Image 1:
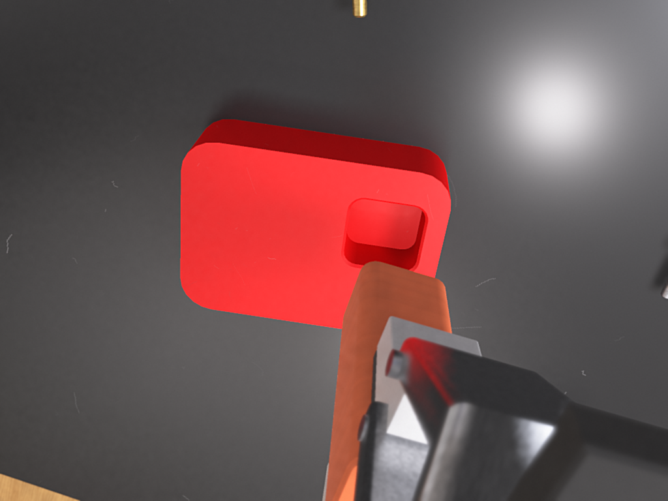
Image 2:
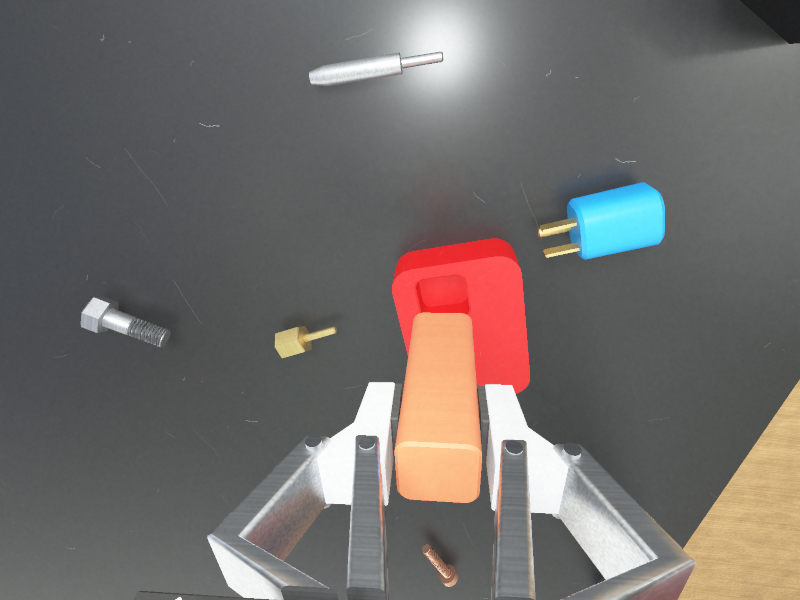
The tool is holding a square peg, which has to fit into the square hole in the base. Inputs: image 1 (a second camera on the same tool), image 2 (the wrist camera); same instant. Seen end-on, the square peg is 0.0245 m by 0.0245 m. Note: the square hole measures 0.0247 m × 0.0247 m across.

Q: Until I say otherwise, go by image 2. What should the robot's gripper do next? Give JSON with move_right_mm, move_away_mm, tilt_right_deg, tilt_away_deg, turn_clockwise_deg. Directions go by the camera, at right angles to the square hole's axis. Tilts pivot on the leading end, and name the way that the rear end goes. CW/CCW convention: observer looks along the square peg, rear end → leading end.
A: {"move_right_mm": 0.4, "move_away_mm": 3.5, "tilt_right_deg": 1, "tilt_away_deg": 1, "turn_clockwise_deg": -9}
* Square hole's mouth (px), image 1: (383, 237)
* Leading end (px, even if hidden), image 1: (393, 303)
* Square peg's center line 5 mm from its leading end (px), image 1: (393, 313)
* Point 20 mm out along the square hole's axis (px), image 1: (382, 269)
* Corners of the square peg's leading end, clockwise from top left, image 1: (367, 259), (445, 282), (417, 345), (343, 324)
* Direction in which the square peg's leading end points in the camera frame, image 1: [0.06, -0.48, 0.87]
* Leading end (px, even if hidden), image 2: (442, 336)
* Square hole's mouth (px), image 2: (442, 299)
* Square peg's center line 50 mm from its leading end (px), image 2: (439, 421)
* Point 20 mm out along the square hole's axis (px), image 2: (443, 321)
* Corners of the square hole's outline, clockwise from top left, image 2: (414, 282), (464, 274), (470, 316), (423, 323)
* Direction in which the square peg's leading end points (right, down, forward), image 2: [0.10, -0.49, 0.87]
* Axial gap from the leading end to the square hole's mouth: 37.5 mm
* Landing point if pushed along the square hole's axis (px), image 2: (441, 293)
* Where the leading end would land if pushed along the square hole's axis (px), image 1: (394, 239)

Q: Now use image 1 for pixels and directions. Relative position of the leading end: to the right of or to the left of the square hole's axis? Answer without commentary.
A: Right

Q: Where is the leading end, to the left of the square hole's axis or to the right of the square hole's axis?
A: Right
